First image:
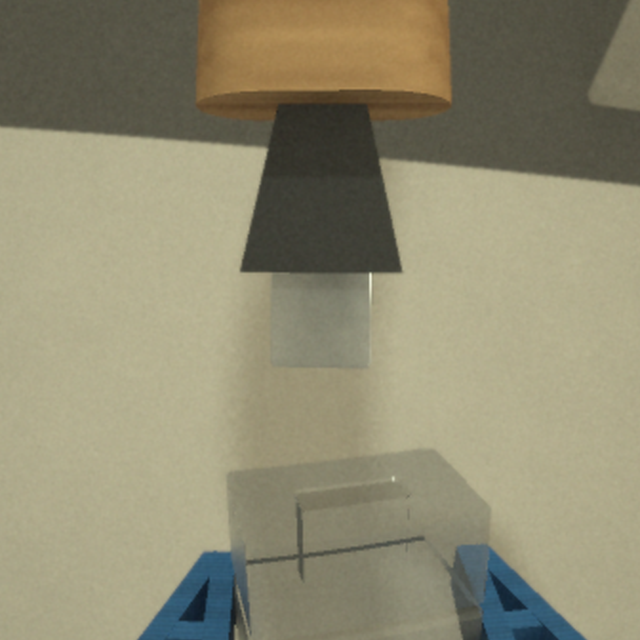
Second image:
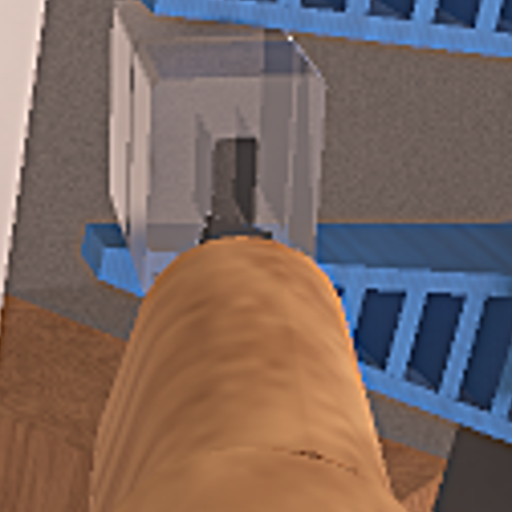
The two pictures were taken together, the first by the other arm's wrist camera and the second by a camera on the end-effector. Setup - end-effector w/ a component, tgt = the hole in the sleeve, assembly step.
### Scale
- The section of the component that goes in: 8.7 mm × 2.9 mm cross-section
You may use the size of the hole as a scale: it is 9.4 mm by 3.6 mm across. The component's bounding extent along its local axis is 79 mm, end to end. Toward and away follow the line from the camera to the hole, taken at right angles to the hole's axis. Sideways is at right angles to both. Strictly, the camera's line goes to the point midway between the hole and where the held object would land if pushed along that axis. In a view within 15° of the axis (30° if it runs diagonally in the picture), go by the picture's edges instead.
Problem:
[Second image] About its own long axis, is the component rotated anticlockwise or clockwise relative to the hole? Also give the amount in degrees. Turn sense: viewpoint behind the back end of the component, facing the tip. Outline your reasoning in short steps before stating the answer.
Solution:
Across its tip, its midline runs from [191, 261] to [224, 270]
Matched to the hole, that would run from [190, 265] to [225, 266]
So it's rolled about 16° clockwise
So: Clockwise, 16°

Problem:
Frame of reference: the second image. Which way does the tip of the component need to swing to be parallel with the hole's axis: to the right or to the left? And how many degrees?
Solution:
Left, 7°

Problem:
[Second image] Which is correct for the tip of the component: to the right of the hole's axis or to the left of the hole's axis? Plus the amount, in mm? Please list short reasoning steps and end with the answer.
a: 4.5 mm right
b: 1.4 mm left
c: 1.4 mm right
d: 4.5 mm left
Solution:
Tip at [207, 266], hole at [234, 191]
Gap along the axis ≈ 10.7 mm
Pushed straight in, it lands at [184, 210]
Its miss has a component of 53.6 px to the left
Scale that way ≈ 11.9 px/mm
Offset = 53.6 / 11.9 = 4.5 mm
So: d

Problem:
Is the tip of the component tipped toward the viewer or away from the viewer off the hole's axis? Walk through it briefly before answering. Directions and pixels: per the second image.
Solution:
Tip at [207, 266]
30 mm back along its center line: [221, 445]
If it were straight, that would be at [298, 473]
The difference has a component of 53.0 px toward the viewer
At about 12.99 px/mm, that's 53.0 / 12.99 = 4.1 mm
Its back end leans asin(4.1 / 30) = 8° that way, so its tip points away from the viewer
So: Away
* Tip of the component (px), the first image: [321, 365]
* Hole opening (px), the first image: [352, 493]
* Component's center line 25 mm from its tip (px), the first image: [323, 82]
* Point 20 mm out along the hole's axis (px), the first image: [349, 268]
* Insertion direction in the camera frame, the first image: [0.03, 0.99, 0.11]
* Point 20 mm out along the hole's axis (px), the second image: [289, 299]
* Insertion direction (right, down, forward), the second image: [-0.14, -0.22, 0.97]
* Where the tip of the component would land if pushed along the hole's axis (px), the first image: [323, 475]
